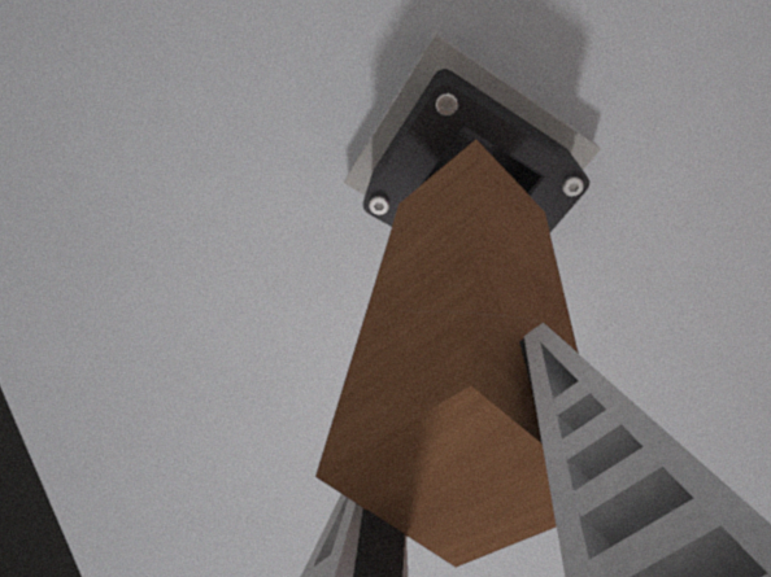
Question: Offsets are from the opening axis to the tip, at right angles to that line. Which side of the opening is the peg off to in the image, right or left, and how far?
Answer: Left, 2.4 mm

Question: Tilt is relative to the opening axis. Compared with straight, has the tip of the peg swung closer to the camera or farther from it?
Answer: closer

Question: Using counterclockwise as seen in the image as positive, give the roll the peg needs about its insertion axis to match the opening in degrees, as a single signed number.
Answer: 13

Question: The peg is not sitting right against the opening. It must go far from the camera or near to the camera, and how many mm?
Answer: Far from the camera, by 2.2 mm.

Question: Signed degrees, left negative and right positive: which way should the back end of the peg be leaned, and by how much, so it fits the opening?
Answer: +5°
